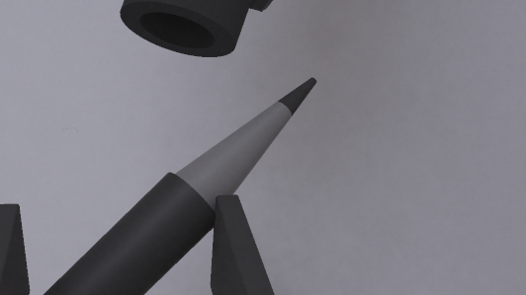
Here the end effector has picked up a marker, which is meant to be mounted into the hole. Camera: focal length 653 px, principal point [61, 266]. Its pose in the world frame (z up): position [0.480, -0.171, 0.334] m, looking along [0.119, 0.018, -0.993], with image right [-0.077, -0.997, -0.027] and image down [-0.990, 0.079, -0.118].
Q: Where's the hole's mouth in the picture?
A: [176, 31]

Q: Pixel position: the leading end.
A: [314, 80]

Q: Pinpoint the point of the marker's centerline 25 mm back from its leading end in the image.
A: [230, 161]

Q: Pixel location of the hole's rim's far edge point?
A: [176, 45]

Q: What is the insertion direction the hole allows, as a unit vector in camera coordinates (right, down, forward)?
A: [0.32, -0.95, -0.03]

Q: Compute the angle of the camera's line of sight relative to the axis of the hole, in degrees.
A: 70

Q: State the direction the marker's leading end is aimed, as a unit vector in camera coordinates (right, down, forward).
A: [0.71, -0.70, -0.03]

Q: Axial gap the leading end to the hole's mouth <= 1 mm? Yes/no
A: Yes

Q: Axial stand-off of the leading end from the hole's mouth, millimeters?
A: 0.7 mm

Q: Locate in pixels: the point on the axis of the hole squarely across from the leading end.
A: [175, 34]

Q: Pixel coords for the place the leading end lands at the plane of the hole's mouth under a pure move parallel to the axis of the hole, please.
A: [315, 76]

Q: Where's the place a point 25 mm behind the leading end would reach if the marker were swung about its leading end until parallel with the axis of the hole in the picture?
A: [275, 189]

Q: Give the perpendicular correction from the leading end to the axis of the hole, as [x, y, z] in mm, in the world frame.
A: [12.6, 28.9, 1.2]

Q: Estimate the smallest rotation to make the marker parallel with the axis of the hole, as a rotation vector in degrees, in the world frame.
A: [-4, 0, 26]

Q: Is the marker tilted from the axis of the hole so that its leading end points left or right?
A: Right

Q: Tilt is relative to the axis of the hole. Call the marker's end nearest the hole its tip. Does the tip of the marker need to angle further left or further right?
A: Further left

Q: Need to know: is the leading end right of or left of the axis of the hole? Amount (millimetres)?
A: 31.3 mm right

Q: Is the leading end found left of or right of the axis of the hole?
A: Right

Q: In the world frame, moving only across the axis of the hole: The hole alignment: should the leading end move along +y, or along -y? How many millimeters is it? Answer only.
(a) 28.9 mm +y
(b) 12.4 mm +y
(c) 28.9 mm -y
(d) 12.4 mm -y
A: a
